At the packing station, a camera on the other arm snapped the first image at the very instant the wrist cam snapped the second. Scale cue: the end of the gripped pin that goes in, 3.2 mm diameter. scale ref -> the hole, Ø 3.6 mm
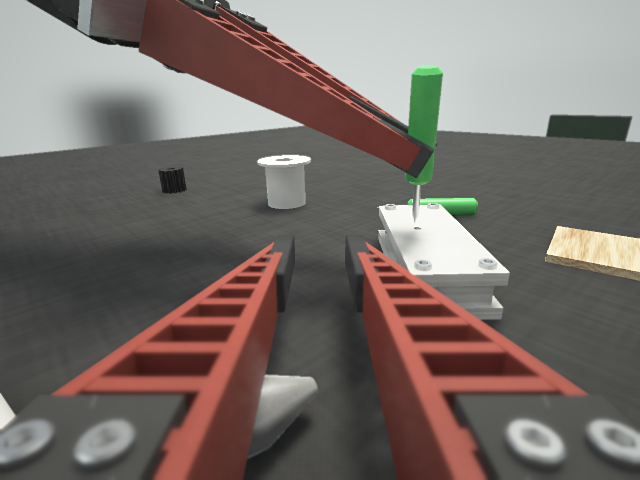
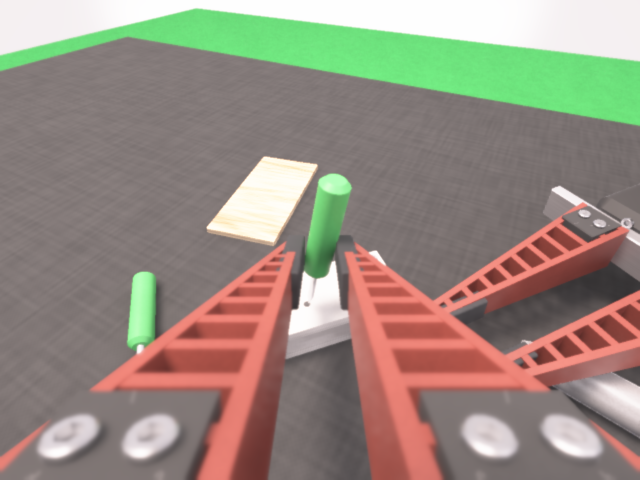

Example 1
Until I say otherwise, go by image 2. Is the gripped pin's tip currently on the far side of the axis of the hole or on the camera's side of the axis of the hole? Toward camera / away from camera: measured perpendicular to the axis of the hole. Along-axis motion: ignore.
camera's side
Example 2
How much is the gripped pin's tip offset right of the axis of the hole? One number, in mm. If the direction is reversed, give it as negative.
+1
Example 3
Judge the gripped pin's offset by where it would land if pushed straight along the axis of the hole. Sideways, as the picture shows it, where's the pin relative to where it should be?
Too far right
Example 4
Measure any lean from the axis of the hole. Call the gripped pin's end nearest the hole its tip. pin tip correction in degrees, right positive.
9
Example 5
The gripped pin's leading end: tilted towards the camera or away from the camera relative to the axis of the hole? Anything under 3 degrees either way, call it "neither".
neither
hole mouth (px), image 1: (417, 228)
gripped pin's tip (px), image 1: (414, 223)
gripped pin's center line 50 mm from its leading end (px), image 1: (424, 111)
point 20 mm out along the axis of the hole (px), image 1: (420, 186)
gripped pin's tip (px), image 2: (309, 302)
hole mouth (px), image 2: (306, 304)
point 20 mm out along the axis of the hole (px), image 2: (305, 275)
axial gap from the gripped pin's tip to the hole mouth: 3 mm
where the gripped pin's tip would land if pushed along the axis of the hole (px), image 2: (309, 306)
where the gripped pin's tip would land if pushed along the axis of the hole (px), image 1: (414, 228)
